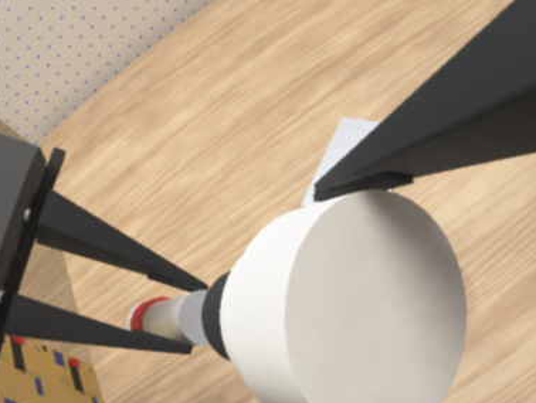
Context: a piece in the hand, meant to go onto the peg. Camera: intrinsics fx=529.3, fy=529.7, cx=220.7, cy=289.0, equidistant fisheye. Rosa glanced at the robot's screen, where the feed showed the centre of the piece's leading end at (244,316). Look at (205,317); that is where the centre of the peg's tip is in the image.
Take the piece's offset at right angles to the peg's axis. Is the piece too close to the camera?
Yes.

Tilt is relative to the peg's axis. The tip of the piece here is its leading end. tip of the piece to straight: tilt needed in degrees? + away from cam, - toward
+3°

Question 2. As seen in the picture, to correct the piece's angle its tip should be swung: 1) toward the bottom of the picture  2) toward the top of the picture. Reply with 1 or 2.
1

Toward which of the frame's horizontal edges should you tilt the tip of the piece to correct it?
Toward the bottom edge
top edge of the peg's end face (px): (201,290)
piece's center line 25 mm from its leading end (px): (285,316)
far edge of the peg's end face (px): (230,314)
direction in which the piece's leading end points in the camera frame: [-0.44, 0.04, 0.90]
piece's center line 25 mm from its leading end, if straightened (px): (280,311)
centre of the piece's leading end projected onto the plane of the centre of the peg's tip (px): (195,322)
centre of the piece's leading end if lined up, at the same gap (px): (257,310)
